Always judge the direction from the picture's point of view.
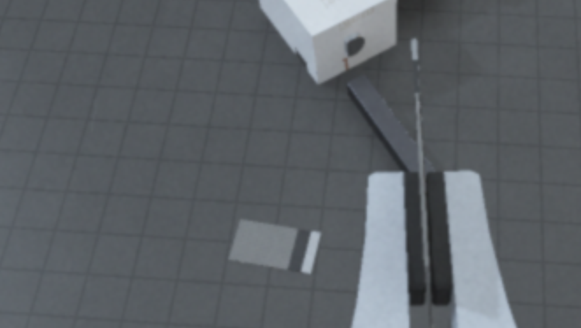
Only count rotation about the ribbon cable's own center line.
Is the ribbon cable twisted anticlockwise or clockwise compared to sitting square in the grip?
anticlockwise

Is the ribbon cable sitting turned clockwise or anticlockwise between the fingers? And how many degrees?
anticlockwise, 4.7 degrees
